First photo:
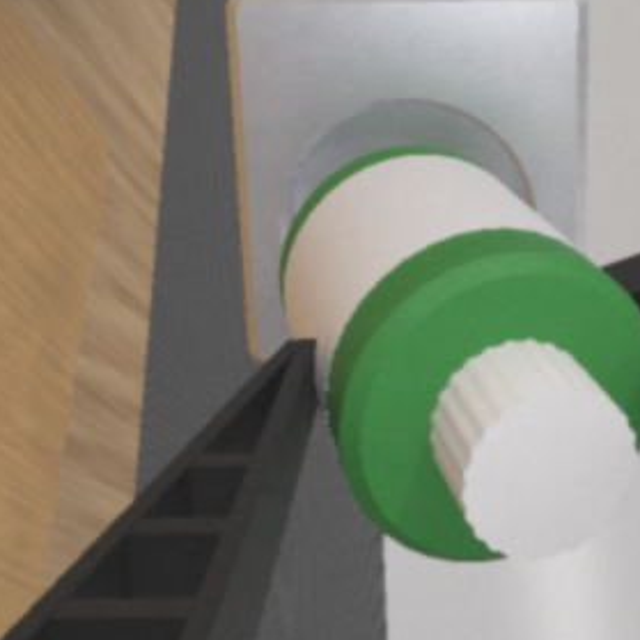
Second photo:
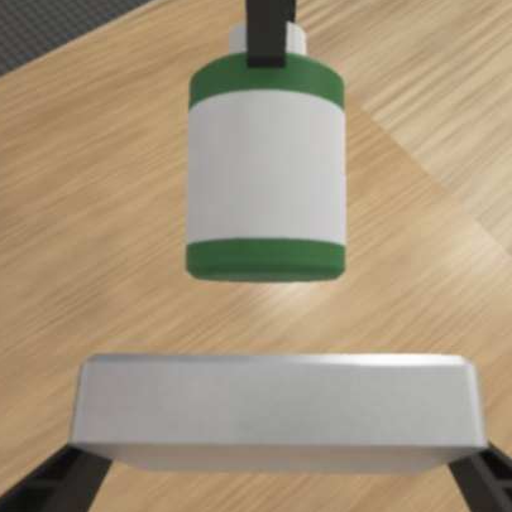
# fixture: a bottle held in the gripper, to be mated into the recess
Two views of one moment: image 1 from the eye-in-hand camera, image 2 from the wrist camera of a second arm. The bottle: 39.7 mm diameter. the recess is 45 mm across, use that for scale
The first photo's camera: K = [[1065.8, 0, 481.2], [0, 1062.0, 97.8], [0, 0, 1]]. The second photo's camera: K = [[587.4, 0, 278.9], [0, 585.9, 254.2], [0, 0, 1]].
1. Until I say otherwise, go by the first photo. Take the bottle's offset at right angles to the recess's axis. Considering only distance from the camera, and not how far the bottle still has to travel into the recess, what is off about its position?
It is too close to the camera
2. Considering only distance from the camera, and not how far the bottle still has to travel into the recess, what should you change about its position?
Move it farther from the camera
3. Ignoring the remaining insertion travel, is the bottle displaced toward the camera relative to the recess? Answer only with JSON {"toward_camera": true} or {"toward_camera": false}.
{"toward_camera": true}
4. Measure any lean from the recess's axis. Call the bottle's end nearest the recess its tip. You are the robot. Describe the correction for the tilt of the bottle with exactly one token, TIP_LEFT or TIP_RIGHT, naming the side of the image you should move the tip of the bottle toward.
TIP_RIGHT
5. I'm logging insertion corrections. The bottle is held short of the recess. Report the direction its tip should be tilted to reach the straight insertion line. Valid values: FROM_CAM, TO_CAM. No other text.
TO_CAM
